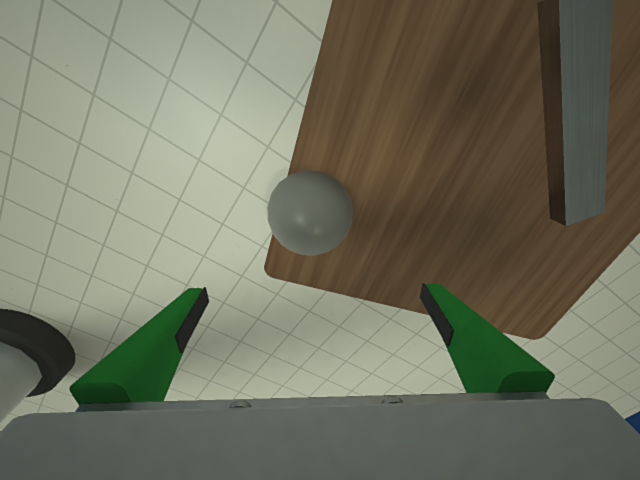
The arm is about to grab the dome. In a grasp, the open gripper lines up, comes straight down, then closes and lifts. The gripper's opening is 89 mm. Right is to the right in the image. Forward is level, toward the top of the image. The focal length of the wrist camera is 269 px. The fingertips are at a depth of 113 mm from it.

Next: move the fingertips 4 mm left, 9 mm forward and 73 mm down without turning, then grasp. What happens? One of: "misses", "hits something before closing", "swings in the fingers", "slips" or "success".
slips

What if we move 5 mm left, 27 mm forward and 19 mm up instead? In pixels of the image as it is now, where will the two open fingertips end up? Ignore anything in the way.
(154, 260) and (441, 256)

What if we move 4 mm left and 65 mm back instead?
(222, 394) and (391, 390)

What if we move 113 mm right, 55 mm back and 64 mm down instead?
(408, 297) and (528, 295)

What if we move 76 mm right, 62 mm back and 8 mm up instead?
(379, 401) and (554, 396)
